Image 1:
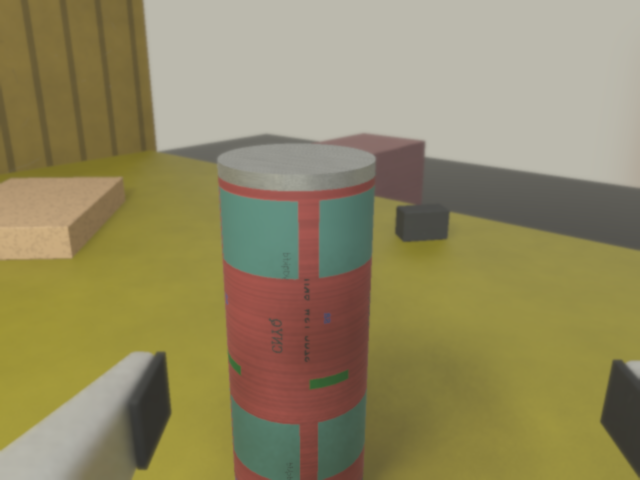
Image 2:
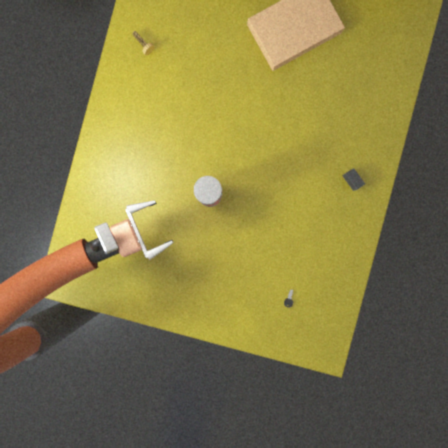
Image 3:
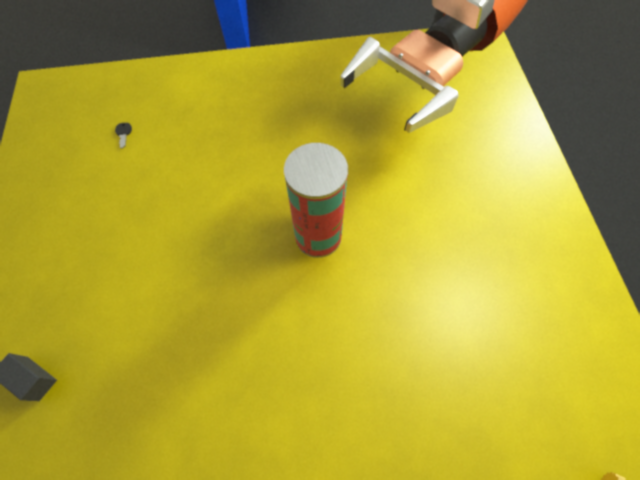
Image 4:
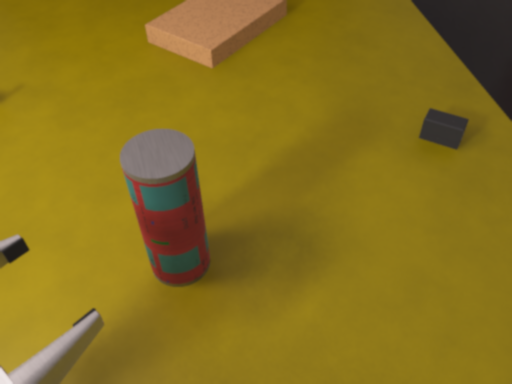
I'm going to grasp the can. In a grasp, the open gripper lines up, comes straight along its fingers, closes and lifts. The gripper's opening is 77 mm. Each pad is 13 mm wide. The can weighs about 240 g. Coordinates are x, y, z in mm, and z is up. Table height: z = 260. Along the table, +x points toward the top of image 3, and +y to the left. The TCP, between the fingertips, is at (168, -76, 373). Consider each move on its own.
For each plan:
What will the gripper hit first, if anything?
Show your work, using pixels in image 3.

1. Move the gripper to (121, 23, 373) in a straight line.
Path of the gripper's tip: (373, 104) to (269, 144)
Height above the table: 113 mm to 113 mm
After 83 mm, a finger hits the can at (330, 163).
Answer: The can

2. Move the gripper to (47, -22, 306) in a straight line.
Path of the gripper's tip: (373, 104) to (318, 246)
Height above the table: 113 mm to 46 mm
After 116 mm, a finger hits the can at (303, 189).
Answer: The can
